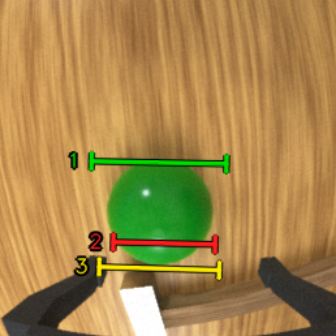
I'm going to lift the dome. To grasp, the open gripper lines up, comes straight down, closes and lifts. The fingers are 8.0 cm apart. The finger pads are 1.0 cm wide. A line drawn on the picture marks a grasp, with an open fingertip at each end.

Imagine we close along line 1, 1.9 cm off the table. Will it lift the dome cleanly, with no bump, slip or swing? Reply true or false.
false
